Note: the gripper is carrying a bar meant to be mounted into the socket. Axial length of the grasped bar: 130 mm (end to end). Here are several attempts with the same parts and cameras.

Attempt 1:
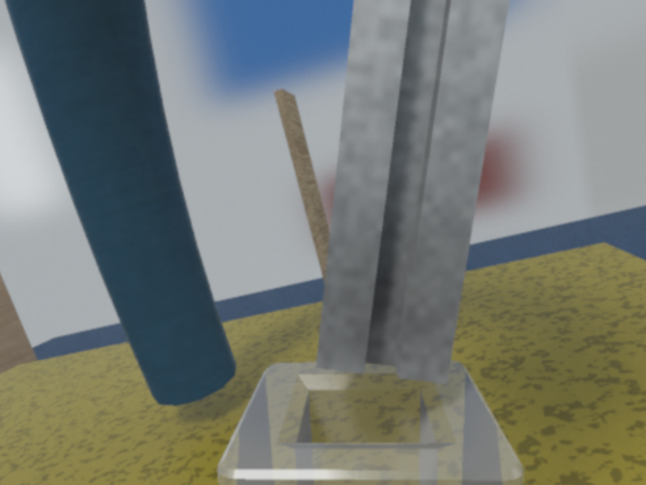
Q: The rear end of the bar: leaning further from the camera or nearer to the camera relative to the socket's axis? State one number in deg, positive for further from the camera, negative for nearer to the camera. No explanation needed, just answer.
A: +4
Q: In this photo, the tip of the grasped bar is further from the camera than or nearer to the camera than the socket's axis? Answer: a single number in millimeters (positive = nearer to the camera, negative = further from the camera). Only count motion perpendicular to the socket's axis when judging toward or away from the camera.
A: -2.5
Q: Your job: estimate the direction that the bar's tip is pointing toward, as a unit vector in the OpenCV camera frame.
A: [-0.10, 0.97, 0.21]
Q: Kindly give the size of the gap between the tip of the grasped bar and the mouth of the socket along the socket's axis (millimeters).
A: 3.1 mm

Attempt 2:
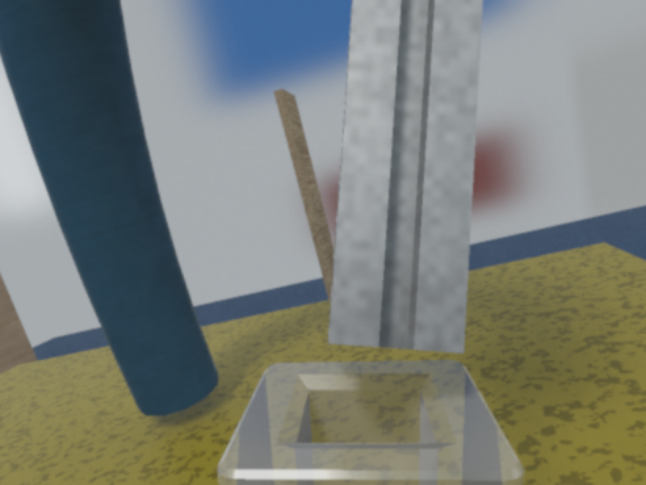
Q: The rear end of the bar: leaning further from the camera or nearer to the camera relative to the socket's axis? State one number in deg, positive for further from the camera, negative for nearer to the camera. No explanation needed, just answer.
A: +19
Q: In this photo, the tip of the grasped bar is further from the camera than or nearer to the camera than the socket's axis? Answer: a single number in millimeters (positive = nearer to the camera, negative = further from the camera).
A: -2.0
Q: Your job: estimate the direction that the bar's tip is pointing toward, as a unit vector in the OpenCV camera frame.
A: [-0.07, 1.00, -0.06]
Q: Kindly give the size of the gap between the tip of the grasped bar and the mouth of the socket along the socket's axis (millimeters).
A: 4.2 mm

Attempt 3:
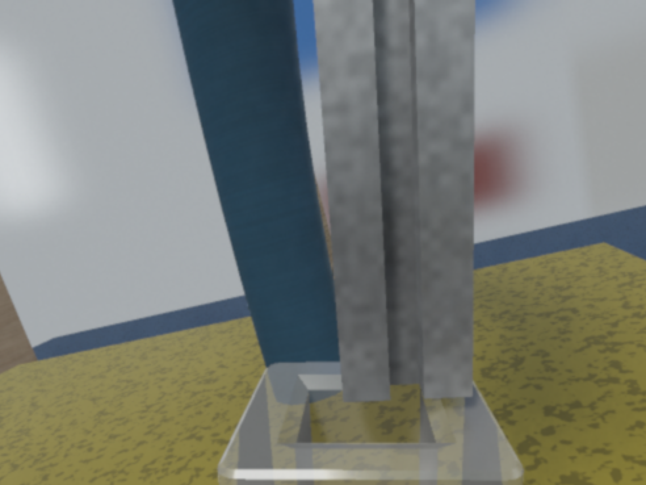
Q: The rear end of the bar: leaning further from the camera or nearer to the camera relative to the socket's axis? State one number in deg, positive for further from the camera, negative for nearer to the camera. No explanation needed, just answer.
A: -1
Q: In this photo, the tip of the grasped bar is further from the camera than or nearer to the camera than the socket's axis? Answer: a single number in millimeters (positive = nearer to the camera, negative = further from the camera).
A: -3.1
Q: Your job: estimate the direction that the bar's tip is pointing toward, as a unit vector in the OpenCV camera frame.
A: [0.08, 0.96, 0.27]
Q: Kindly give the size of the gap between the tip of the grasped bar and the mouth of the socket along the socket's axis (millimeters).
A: 1.3 mm

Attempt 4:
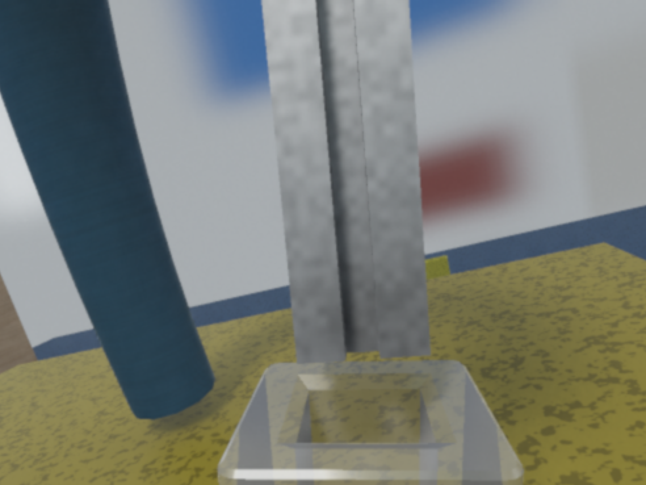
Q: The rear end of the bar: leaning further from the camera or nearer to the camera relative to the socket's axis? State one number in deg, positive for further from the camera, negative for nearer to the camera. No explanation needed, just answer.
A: +8
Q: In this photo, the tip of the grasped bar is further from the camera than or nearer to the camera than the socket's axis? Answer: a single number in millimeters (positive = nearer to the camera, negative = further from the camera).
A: -2.0
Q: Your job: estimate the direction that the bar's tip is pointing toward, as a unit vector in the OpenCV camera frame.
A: [0.09, 0.99, 0.12]
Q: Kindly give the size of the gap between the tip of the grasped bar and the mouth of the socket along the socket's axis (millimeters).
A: 4.3 mm

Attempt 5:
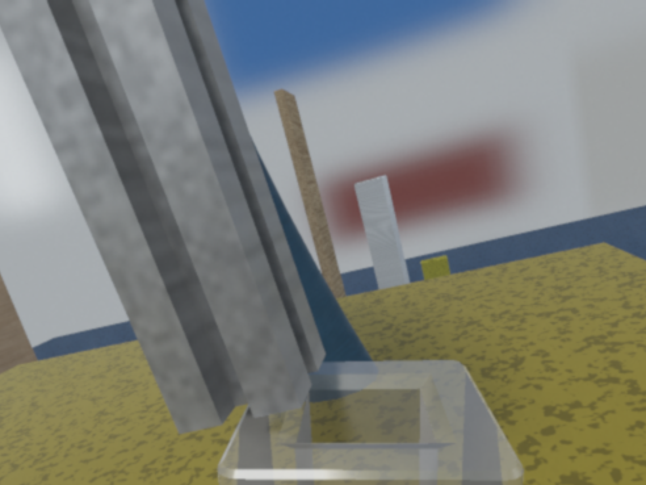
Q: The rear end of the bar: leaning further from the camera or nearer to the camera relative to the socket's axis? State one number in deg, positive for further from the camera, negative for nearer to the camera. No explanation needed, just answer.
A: +2
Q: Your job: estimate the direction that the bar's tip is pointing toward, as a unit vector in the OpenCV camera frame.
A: [0.31, 0.92, 0.23]
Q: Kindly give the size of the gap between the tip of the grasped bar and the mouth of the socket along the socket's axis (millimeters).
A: 1.6 mm

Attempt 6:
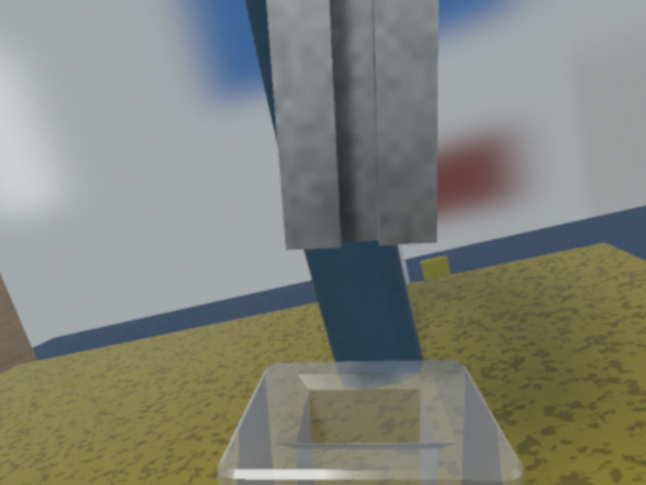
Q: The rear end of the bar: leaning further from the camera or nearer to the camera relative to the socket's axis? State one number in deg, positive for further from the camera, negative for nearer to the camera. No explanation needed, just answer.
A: 0
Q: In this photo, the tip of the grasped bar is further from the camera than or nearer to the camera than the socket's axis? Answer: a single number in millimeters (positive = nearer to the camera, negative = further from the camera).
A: -0.2
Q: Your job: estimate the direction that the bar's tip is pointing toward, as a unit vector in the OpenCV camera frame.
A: [0.06, 0.96, 0.26]
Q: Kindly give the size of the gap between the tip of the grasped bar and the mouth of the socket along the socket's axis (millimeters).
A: 13.7 mm

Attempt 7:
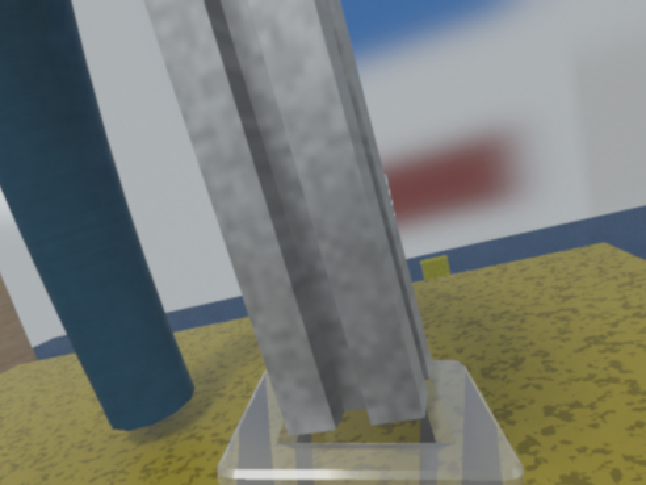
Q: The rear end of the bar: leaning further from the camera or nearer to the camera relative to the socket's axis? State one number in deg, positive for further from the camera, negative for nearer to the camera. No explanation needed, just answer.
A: +2
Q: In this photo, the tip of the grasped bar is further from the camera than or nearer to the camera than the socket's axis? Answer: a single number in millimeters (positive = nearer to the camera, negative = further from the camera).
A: +1.6
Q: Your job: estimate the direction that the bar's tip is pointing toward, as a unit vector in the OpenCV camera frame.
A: [0.28, 0.94, 0.21]
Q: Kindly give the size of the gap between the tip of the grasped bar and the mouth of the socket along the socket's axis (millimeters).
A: 1.4 mm

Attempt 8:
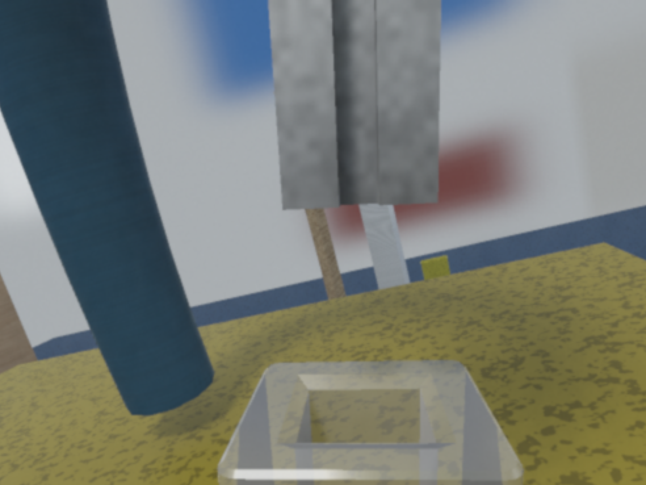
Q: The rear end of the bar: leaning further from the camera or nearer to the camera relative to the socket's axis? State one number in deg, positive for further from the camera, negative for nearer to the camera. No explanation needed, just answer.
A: 0
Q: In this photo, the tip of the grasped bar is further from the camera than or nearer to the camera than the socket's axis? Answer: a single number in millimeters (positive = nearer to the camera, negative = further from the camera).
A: 0.0
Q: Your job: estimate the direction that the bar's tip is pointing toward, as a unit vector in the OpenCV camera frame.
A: [0.05, 0.96, 0.27]
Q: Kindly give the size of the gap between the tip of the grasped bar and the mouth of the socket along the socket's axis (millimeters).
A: 16.3 mm
